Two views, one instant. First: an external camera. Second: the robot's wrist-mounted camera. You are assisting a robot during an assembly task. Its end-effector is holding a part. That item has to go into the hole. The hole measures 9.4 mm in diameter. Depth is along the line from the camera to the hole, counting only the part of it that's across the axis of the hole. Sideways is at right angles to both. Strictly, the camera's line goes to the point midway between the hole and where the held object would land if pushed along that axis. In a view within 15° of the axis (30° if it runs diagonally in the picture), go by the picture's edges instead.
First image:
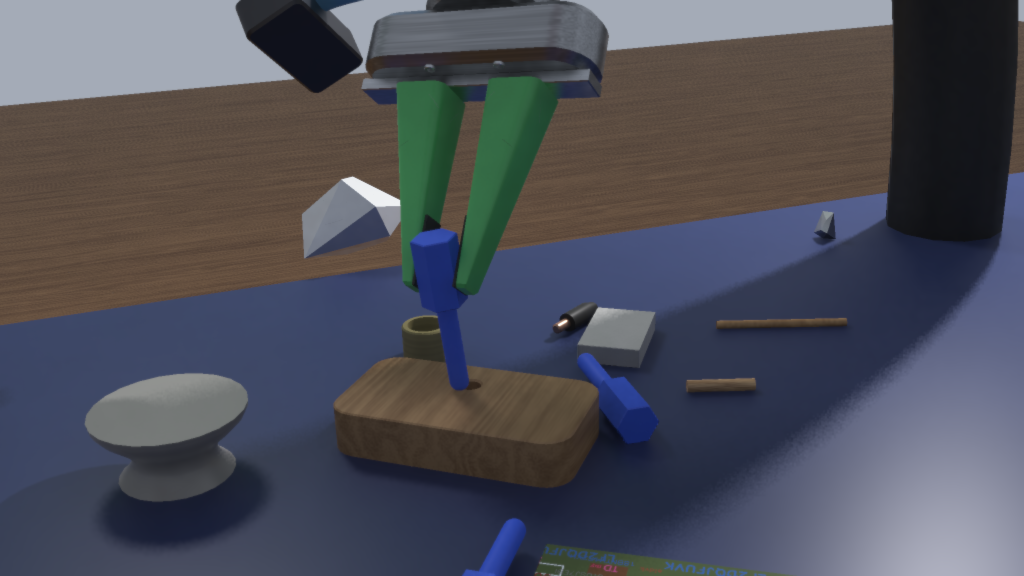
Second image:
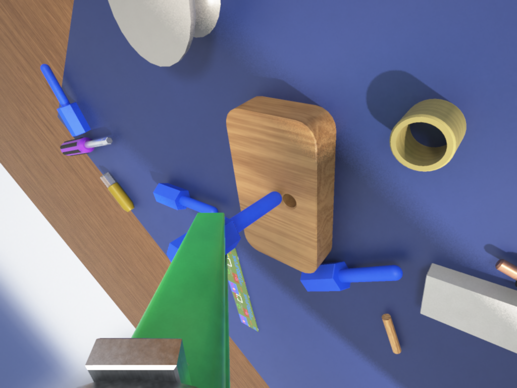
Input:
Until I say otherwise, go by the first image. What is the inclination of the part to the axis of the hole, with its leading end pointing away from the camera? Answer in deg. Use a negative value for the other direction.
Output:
+2

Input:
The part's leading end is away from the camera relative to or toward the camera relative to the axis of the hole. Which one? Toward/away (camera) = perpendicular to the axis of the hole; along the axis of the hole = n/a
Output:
Toward

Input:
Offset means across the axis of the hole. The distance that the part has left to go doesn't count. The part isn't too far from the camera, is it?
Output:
No, it isn't.

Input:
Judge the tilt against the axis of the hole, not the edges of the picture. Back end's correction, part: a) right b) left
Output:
a

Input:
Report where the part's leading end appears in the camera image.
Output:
[460, 389]

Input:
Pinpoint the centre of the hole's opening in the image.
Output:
[470, 384]

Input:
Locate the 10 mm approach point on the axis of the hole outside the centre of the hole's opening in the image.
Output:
[469, 364]

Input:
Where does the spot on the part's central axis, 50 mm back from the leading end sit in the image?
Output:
[442, 287]

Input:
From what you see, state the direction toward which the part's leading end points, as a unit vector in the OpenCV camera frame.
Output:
[0.14, 0.91, 0.39]

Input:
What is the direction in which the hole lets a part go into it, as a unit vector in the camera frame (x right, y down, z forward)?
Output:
[0.03, 0.93, 0.36]

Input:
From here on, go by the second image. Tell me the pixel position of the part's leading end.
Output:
[279, 195]

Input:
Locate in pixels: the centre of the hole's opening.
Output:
[288, 201]

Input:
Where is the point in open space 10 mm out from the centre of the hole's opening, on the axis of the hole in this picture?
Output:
[278, 210]

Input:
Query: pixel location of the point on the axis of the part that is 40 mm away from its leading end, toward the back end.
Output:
[230, 227]

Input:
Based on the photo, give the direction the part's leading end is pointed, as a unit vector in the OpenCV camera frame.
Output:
[0.67, -0.42, 0.62]

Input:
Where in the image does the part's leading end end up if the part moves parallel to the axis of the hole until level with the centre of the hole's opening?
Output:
[279, 195]

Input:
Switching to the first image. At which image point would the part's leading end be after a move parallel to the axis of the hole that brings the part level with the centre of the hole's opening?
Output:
[460, 389]

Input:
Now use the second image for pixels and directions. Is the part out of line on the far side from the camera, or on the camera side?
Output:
On the far side from the camera, 2.3 mm.

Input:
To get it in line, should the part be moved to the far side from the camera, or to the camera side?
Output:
To the camera side, 2.3 mm.

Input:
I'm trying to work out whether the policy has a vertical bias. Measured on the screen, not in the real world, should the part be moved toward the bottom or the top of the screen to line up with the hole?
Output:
Bottom

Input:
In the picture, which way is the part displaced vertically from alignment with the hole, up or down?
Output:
Up
